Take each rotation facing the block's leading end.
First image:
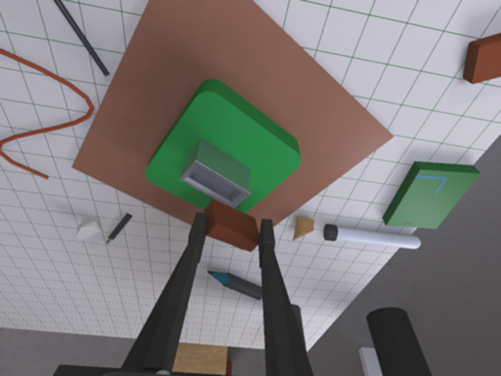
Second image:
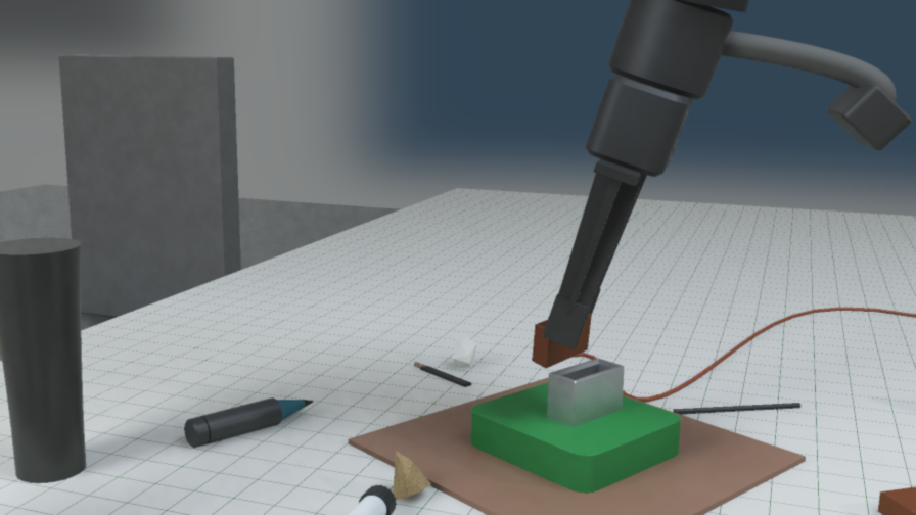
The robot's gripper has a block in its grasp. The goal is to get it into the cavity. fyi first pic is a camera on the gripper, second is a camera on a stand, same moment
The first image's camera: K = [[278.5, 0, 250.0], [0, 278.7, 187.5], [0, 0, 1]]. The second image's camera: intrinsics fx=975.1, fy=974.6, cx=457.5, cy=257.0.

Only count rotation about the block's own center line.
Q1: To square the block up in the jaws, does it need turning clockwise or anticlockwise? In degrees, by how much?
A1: 31 degrees clockwise
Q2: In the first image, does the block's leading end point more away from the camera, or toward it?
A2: Away
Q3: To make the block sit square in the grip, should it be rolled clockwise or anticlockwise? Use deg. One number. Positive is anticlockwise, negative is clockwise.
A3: -31
